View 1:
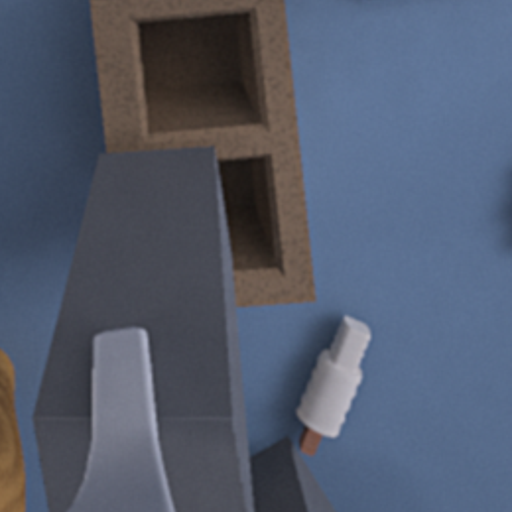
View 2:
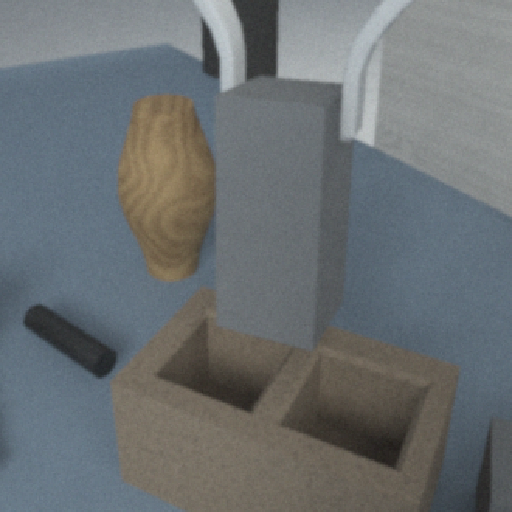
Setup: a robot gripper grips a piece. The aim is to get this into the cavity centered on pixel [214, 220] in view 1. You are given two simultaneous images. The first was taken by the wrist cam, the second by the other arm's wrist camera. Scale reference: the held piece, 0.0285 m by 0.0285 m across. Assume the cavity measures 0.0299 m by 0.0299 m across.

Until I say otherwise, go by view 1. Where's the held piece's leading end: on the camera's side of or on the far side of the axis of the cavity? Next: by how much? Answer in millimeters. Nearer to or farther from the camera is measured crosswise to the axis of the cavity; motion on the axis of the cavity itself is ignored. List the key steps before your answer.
View 1: tip at [164, 205], cavity at [214, 220]
View 2: tip at [281, 313], cavity at [226, 355]
Let g be the gap along the axis, d the offset away from view 1's camera, and s the offset to the right in view 1
s ≈ -11.9 mm
In view 1 it looks -5.2 mm out along the axis: 0.55 g + 0.83 d + 0.05 s = -5.2
In view 2 it looks 16.4 mm across the axis (right is positive): -0.9 d - 0.43 s = 16.4
Solving: g = 10.5 mm, d = -12.5 mm
Answer: camera's side, 12.5 mm

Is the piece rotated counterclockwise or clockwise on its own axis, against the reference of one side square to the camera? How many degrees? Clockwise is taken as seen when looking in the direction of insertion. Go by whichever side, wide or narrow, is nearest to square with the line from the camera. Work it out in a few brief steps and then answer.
Across its tip, its midline runs from [108, 208] to [223, 201]
Square to the camera, that would run from [107, 196] to [223, 213]
So it's rolled about 12° counterclockwise
Answer: counterclockwise, 12 deg

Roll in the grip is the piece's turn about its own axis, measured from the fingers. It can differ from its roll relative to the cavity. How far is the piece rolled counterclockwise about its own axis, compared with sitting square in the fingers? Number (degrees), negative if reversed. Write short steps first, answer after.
Across its tip, its midline runs from [108, 208] to [223, 201]
Square in the fingers, that would run from [108, 208] to [223, 201]
So it's rolled about 0°
Answer: 0

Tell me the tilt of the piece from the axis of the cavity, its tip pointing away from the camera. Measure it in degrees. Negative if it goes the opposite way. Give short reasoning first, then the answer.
If it were straight, the piece would be seen about 32° from end-on
It's seen about 35° from end-on
Its back end leans 35 - 32 = 3° away from the camera, so its tip points towards the camera
Answer: -3

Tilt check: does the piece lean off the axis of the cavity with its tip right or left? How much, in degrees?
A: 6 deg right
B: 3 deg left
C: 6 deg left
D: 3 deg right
A

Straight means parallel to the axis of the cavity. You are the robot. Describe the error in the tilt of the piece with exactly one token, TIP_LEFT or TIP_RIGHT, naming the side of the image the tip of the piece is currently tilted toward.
TIP_RIGHT
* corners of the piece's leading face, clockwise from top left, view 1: [99, 153], [214, 145], [231, 257], [117, 262]
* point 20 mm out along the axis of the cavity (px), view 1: [227, 275]
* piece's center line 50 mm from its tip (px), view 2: [287, 149]
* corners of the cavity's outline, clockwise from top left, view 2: [207, 312], [294, 340], [249, 408], [154, 371]
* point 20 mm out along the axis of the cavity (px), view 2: [225, 299]
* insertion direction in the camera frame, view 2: [0.01, 0.90, 0.43]
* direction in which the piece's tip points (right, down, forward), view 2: [0.00, 0.95, 0.32]
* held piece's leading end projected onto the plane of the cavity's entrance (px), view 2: [281, 342]
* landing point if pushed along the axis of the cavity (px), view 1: [162, 180]

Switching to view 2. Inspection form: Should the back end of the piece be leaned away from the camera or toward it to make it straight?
The back end should be leaned 7° toward the camera.

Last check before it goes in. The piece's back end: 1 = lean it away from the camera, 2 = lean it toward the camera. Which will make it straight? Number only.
2
